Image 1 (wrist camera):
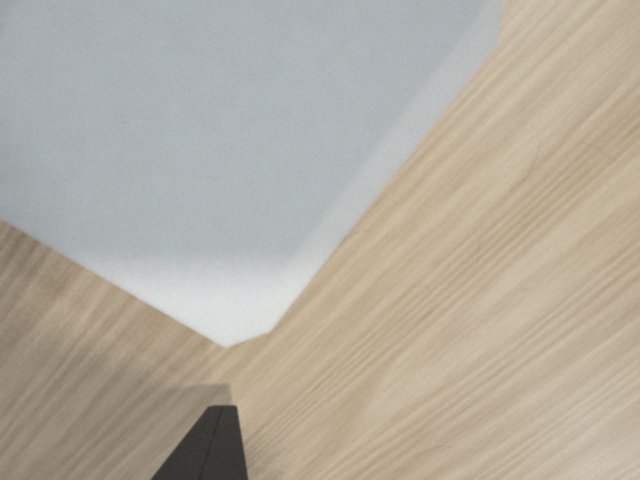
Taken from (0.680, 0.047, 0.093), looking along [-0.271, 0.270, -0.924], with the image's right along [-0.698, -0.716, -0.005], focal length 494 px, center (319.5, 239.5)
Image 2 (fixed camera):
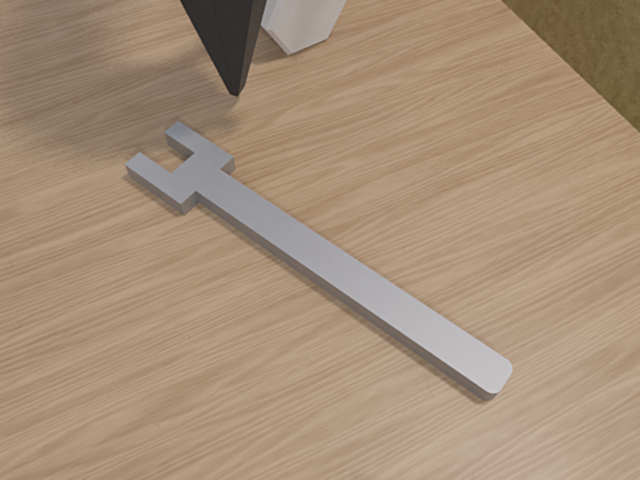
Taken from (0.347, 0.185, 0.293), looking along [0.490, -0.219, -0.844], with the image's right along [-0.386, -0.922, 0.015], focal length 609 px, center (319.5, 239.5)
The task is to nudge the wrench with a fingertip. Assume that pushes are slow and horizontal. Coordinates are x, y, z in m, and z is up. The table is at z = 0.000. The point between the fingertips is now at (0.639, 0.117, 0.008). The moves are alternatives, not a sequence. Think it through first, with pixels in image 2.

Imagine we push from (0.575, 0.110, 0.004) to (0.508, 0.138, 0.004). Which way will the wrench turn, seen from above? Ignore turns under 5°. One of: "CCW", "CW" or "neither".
Center of mass: (292, 242)
Path: (281, 162) to (276, 264)
Looking along the push, its line passes 0.008 m right of the center of mass.
Pushing on the right turns it counterclockwise.
Answer: CCW

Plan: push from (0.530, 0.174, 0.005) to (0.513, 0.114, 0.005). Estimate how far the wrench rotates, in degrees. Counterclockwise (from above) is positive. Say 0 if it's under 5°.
Center of mass: (292, 242)
Path: (202, 254) to (315, 242)
Looking along the push, its line passes 0.001 m right of the center of mass.
That leaves almost no lever to turn it.
Answer: 0
